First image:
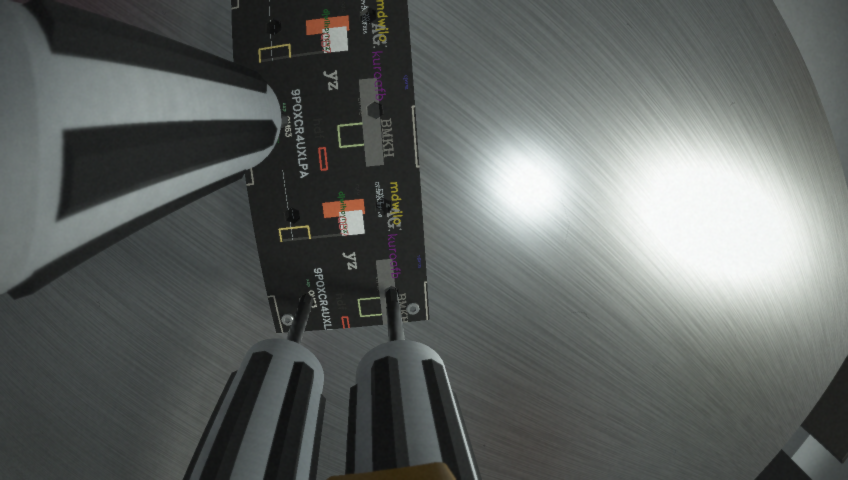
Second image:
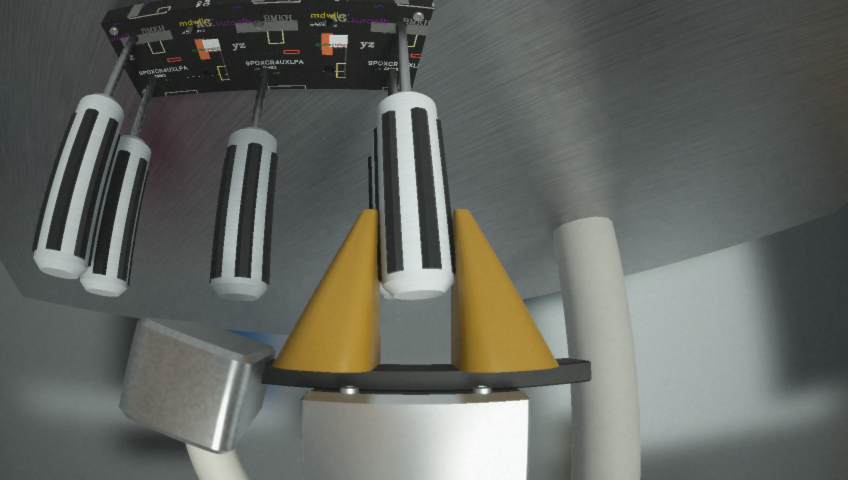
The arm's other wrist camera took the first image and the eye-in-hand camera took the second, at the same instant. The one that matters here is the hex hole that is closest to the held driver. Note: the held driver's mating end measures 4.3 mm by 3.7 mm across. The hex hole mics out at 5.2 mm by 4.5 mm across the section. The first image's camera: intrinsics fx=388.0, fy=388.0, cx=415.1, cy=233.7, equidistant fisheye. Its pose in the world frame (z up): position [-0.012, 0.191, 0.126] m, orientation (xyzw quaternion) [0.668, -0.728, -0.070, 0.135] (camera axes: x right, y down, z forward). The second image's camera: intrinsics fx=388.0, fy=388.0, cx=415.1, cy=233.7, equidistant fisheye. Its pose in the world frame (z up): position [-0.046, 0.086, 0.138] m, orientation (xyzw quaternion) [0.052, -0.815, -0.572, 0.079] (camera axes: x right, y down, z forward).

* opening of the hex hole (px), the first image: (391, 293)
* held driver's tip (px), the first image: (391, 293)
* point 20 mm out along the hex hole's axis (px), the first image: (394, 323)
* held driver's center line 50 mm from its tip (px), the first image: (402, 389)
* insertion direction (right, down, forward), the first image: [-0.10, -0.28, 0.95]
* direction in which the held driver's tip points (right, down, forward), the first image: [-0.10, -0.28, 0.96]
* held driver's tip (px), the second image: (400, 26)
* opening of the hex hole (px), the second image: (400, 26)
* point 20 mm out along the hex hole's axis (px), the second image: (403, 58)
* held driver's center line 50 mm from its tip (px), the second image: (407, 120)
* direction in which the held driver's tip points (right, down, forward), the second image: [-0.06, -0.94, 0.33]
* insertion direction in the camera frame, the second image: [-0.07, -0.94, 0.33]
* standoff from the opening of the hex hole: 0 mm
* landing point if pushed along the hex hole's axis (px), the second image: (400, 26)
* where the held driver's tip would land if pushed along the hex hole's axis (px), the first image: (391, 293)
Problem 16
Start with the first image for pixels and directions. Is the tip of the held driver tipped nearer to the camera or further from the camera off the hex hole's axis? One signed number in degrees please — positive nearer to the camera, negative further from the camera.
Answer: 0
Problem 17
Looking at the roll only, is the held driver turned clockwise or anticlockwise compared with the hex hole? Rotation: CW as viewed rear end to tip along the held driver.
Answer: anticlockwise
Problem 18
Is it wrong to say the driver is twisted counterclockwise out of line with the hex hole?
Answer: No
